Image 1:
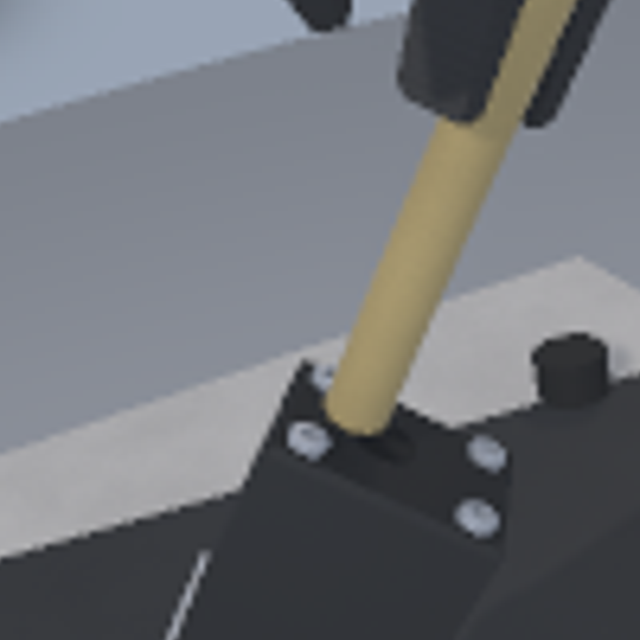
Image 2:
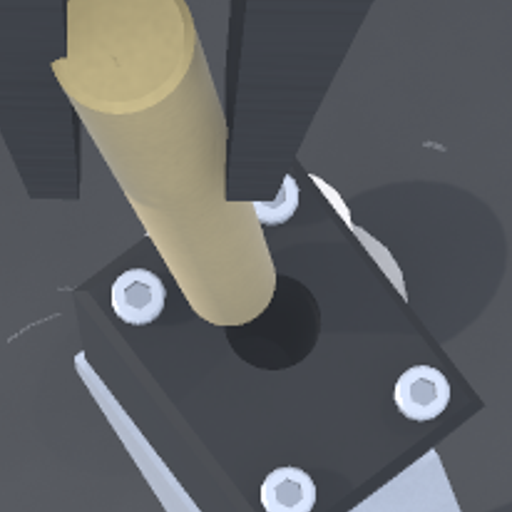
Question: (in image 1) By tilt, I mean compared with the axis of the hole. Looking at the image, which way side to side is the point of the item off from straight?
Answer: Right
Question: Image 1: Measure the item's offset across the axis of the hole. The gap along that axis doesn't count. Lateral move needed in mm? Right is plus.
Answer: 6 mm
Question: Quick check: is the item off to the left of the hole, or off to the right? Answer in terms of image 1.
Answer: It's off to the left.
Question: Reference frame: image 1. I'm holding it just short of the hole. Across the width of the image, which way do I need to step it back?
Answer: To the right.
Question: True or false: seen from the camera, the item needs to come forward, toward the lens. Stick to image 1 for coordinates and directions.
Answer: False
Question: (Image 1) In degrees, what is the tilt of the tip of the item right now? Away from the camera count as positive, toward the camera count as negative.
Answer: +7°
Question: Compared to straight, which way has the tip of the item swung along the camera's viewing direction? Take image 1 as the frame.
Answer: Away from the camera
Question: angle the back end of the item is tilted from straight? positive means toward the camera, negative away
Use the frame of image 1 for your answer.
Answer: +7°
